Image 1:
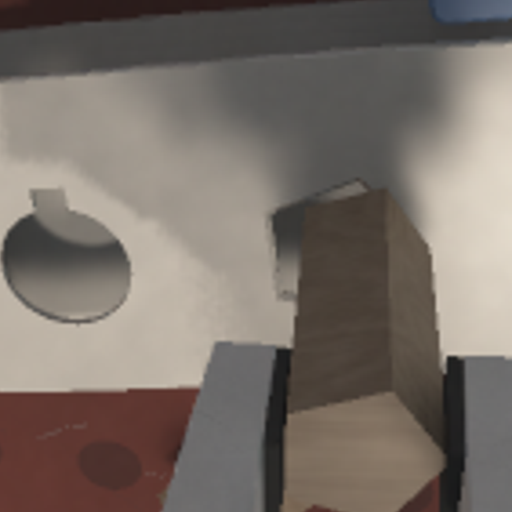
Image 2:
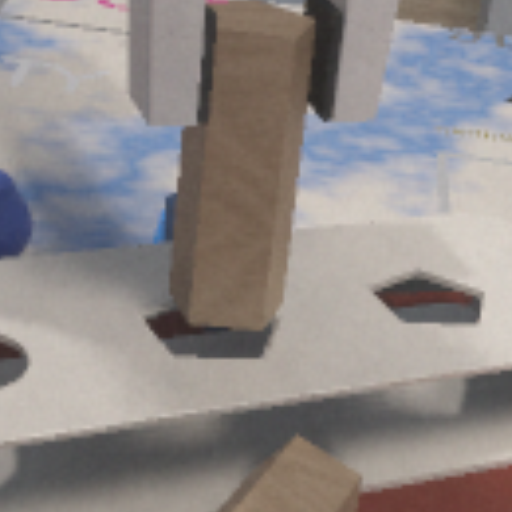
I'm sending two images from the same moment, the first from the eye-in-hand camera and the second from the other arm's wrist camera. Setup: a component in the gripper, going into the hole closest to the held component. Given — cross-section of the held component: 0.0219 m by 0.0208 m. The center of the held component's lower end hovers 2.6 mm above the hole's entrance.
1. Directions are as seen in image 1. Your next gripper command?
Turn the component 7.2° anticlockwise, as seen from its rear end. Move the component 3.5 mm to the left and 3.1 mm further from the camera. Then guide it straight in.
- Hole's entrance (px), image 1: (339, 252)
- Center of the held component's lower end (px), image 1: (361, 245)
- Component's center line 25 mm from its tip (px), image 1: (360, 329)
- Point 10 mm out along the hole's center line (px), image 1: (337, 284)
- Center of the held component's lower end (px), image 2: (225, 305)
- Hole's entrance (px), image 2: (211, 326)
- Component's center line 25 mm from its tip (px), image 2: (238, 181)
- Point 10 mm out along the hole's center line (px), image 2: (216, 279)
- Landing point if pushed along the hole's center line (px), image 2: (224, 318)
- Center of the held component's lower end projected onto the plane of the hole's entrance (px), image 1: (361, 237)
